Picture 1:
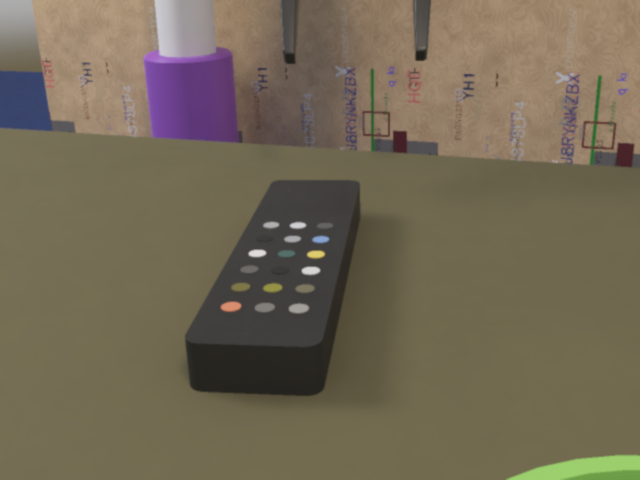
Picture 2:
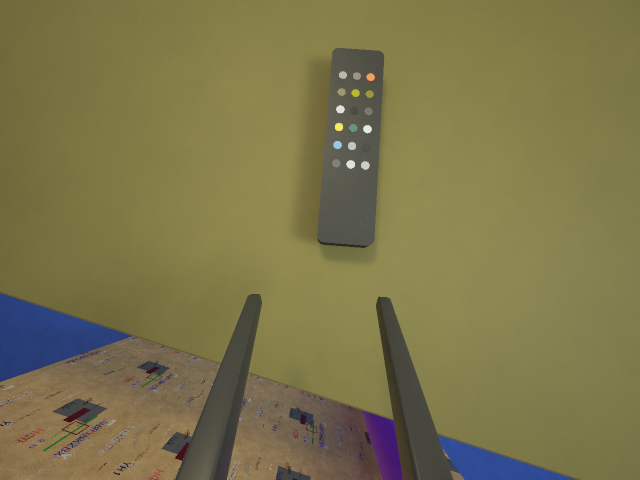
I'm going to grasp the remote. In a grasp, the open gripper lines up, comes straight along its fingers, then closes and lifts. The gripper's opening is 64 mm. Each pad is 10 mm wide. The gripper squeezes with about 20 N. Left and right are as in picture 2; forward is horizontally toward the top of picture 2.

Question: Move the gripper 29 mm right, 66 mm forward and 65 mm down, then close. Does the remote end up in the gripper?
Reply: Yes.

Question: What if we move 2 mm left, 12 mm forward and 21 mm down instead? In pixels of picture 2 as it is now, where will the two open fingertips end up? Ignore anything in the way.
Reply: (266, 275) and (366, 277)

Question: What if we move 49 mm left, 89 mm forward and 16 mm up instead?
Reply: (166, 131) and (286, 134)
